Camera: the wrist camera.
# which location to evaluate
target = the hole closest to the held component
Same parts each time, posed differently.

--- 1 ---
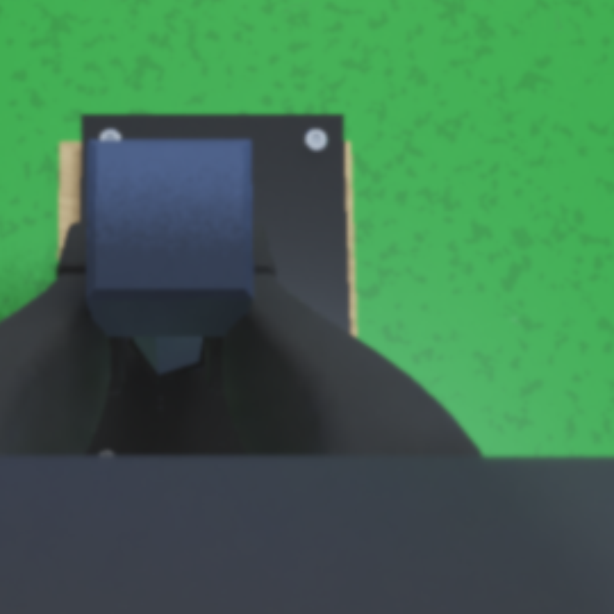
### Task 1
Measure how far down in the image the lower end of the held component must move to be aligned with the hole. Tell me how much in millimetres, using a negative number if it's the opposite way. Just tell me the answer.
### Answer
0
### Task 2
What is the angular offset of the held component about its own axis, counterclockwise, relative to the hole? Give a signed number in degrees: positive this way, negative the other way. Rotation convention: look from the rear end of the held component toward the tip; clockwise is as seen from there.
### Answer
0
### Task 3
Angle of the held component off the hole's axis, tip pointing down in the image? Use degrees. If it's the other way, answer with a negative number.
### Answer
0
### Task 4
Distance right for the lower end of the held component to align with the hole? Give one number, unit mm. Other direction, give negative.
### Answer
0
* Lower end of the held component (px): [169, 340]

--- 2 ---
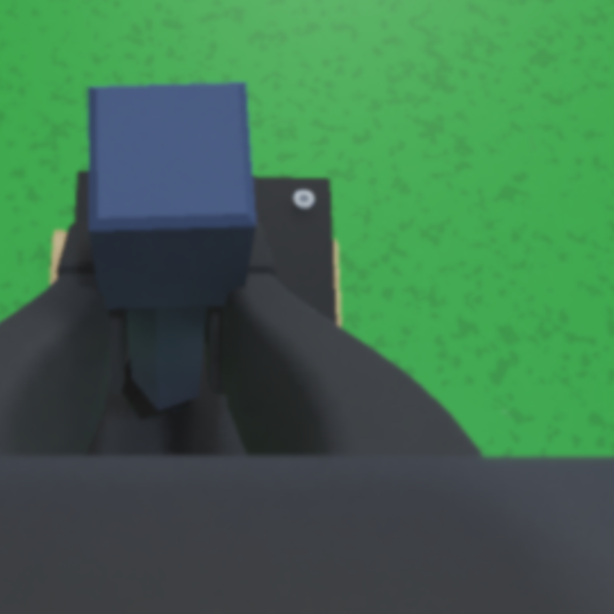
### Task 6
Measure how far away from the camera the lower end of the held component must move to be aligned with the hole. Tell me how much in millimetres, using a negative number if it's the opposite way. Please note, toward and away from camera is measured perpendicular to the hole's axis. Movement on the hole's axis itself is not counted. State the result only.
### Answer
0
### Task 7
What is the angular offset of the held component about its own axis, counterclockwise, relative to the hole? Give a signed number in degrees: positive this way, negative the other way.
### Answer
3
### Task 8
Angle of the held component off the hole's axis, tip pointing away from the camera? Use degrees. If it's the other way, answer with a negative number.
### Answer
5
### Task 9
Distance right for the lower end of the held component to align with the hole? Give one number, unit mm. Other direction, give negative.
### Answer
-2
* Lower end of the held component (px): [168, 377]
